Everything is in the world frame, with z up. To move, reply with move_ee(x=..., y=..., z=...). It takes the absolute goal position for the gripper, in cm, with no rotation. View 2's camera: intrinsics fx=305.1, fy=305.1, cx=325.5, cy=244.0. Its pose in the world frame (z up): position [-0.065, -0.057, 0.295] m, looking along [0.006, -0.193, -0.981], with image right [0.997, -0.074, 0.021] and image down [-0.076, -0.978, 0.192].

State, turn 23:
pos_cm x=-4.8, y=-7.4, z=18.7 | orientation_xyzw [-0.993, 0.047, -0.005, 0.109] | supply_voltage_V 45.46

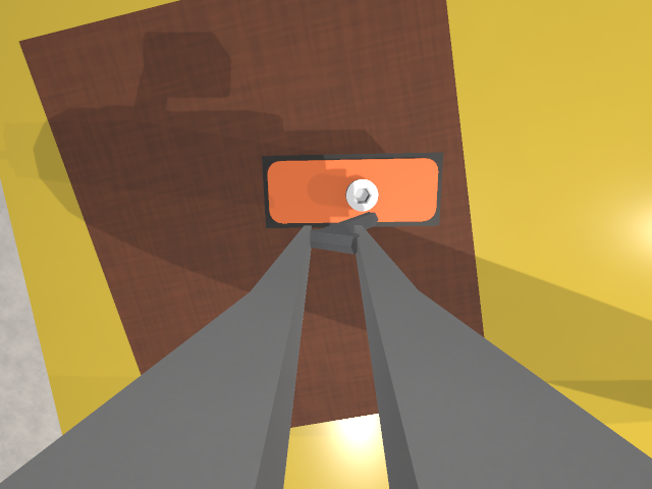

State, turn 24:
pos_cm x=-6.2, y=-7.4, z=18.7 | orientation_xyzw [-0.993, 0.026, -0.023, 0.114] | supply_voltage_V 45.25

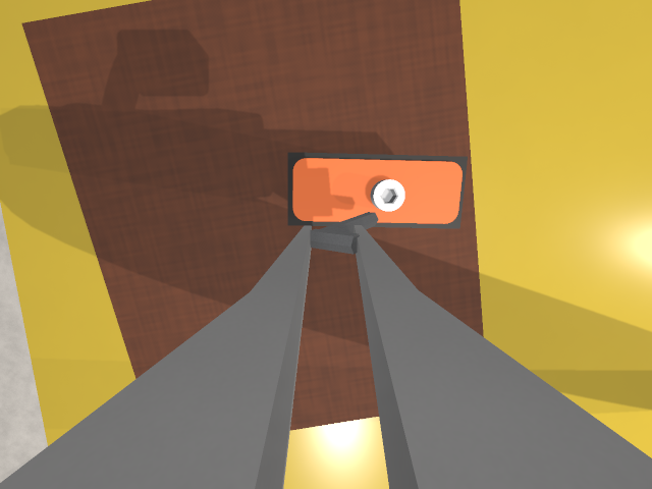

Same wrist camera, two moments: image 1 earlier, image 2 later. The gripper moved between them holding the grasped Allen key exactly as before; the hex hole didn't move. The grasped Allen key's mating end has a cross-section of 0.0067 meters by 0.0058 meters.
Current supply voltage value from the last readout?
45.25 V
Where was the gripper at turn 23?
x=-4.8, y=-7.4, z=18.7
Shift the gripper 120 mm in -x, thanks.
move_ee(x=-18.2, y=-7.4, z=18.7)
